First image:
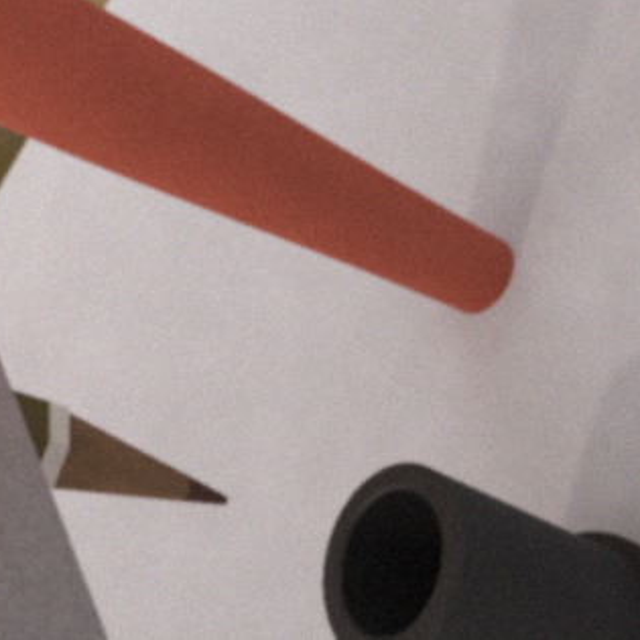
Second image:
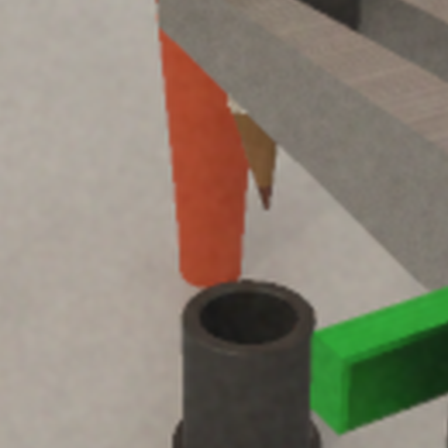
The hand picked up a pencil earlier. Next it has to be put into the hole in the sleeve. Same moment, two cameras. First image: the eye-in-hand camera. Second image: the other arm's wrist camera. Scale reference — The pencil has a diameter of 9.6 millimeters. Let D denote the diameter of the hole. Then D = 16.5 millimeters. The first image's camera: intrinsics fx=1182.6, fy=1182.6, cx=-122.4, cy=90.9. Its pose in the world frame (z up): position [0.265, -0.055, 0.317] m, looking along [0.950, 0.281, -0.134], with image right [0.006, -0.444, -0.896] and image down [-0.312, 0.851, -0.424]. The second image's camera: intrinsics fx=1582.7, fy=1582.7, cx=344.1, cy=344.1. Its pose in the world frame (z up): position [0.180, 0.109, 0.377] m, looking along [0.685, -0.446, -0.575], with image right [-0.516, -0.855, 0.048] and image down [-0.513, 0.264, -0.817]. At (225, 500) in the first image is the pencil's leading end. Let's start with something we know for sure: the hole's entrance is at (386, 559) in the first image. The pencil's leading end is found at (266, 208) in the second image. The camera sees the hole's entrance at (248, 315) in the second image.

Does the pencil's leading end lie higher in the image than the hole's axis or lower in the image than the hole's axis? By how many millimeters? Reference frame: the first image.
lower, 1.2 mm
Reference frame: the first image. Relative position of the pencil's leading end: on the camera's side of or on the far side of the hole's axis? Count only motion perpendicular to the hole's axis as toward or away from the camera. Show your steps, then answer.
The first image: leading end at (225, 500), hole at (386, 559)
The second image: leading end at (266, 208), hole at (248, 315)
Let g be the gap along the axis, d the offset away from the first image's camera, and s the offset downward in the first image
s ≈ 1.2 mm
In the first image it looks 16.1 mm out along the axis: 0.81 g + 0.59 d = 16.1
In the second image it looks 2.6 mm across the axis (right is positive): -0.83 d - 0.55 s = 2.6
Solving: g = 22.7 mm, d = -3.9 mm
Final answer: camera's side
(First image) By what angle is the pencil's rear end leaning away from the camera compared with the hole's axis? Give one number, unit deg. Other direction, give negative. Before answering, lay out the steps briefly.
If it were straight, the pencil would be seen about 60° from end-on
It's seen about 63° from end-on
Its rear end leans 63 - 60 = 3° away from the camera, so its leading end points towards the camera
Final answer: +3
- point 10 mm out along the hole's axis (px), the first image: (311, 526)
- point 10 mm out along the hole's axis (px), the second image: (249, 265)
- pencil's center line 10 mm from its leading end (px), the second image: (261, 155)
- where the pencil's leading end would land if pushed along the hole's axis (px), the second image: (264, 325)
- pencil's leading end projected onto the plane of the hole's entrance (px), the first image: (404, 579)
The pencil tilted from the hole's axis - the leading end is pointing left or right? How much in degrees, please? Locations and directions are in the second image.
right, 6°
